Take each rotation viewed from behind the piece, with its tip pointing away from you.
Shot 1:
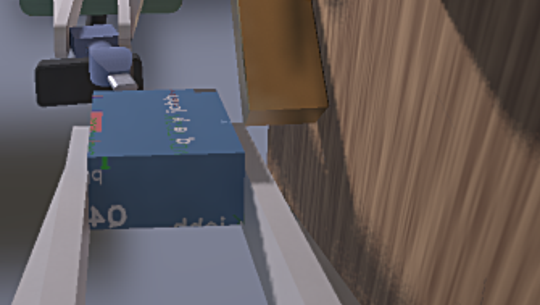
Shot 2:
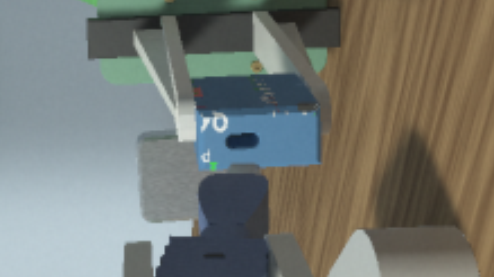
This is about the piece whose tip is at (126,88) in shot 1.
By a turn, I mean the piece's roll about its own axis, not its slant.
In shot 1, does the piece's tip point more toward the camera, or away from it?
Toward
